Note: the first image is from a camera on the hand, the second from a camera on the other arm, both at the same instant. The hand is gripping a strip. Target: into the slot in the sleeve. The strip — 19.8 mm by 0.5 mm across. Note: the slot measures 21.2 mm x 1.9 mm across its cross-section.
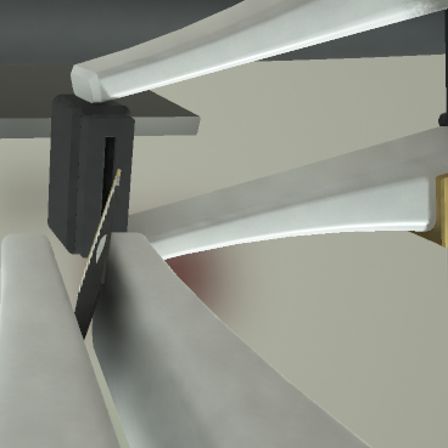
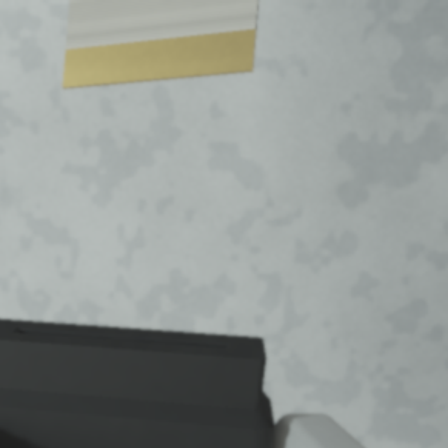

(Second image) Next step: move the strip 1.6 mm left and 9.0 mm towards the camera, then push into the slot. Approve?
Not yet. Swing the strip's back end 21° towards the camera, pivoting on its leading end. Twist it 14° counterclockwise, as seen from its back end. Then make that move, and slide it straight in.
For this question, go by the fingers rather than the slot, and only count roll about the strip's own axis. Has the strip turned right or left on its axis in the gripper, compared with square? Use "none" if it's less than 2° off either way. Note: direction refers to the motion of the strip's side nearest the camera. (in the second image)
left
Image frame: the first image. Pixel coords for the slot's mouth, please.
(107, 189)
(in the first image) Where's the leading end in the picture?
(100, 224)
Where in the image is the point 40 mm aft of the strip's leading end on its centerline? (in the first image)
(81, 327)
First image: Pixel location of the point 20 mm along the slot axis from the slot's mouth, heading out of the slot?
(142, 219)
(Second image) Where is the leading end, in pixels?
(153, 79)
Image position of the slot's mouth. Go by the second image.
(120, 337)
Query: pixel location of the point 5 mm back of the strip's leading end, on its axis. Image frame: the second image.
(157, 30)
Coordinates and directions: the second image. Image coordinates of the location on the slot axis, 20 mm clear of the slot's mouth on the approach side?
(134, 131)
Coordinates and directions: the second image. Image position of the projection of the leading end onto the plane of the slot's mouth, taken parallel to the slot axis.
(136, 318)
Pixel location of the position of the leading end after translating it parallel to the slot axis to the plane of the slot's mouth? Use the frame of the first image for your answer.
(63, 187)
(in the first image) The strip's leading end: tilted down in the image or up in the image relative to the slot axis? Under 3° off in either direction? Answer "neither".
neither
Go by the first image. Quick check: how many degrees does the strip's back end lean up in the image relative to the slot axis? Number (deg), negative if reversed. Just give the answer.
-1
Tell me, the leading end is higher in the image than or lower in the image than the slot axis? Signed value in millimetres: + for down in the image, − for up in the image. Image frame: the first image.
-1.0
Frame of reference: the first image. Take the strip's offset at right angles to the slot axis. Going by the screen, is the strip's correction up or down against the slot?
The correction is down on the screen.
